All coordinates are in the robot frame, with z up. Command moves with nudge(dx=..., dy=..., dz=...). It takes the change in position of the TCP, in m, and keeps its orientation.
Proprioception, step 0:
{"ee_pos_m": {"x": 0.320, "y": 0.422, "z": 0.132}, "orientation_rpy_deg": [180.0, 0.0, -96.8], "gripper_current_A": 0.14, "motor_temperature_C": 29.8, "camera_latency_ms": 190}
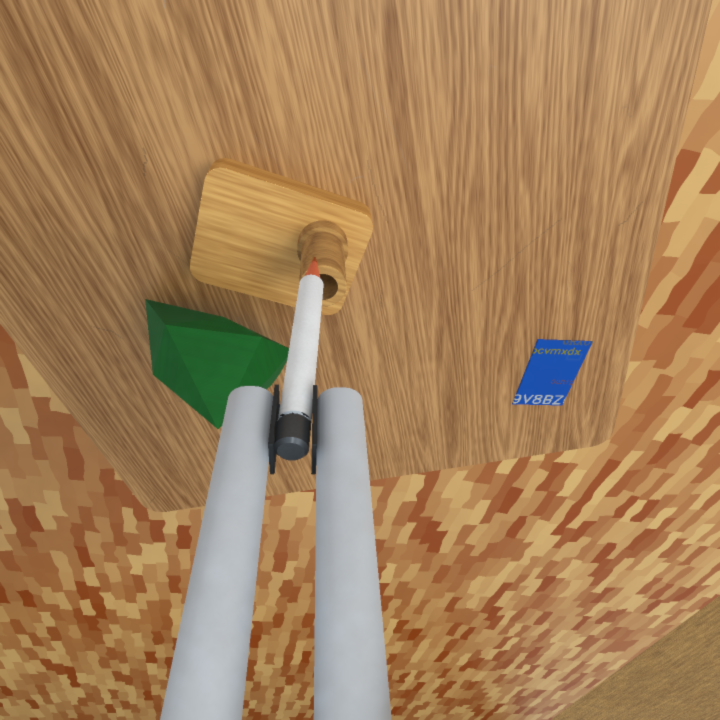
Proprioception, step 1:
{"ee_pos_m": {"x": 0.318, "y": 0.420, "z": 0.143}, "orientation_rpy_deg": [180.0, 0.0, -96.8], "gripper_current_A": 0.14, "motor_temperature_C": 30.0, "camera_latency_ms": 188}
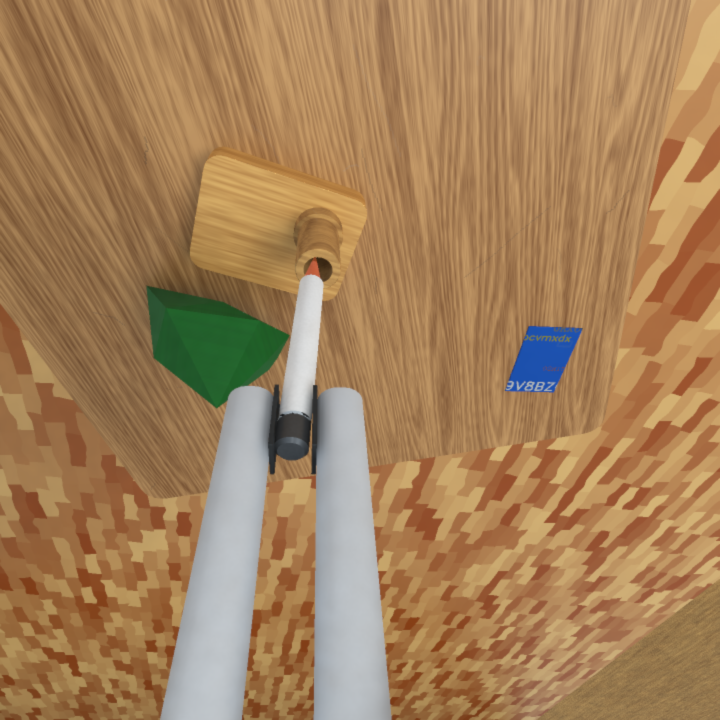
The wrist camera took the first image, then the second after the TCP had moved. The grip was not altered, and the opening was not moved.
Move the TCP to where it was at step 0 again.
nudge(dx=0.002, dy=0.002, dz=-0.011)
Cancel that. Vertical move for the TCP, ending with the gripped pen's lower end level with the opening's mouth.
nudge(dx=0.000, dy=0.000, dz=-0.011)
